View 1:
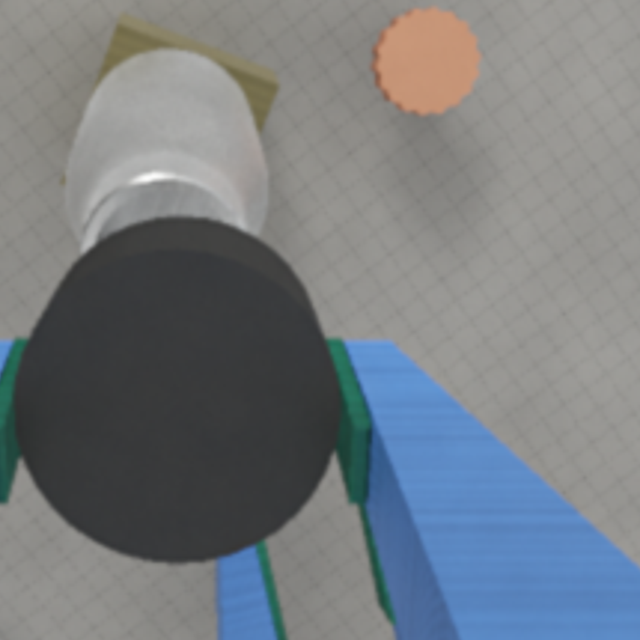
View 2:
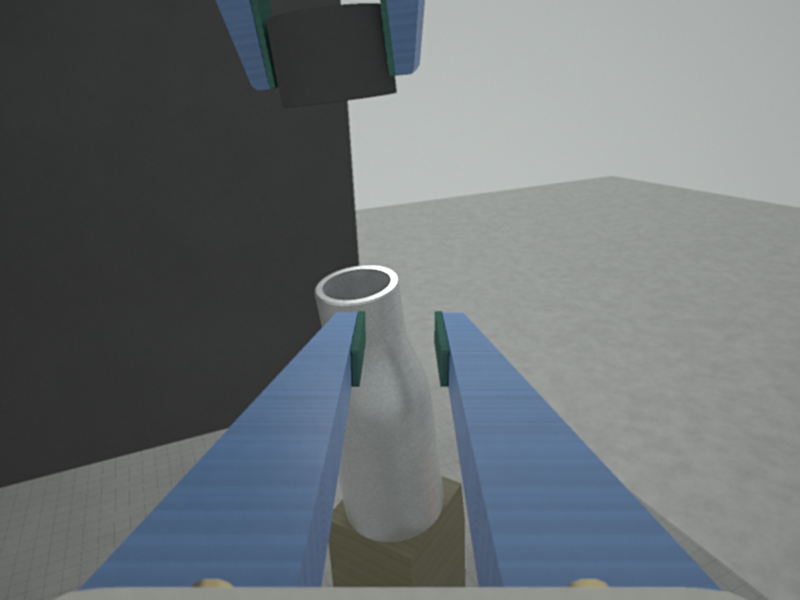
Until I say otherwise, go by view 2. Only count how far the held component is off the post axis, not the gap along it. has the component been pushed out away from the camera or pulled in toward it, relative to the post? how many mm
pushed out away from the camera, 4.6 mm
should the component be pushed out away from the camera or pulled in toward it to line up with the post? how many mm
pulled in toward the camera, 4.6 mm
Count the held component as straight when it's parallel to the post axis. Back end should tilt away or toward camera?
toward
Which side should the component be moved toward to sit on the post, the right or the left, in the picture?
left
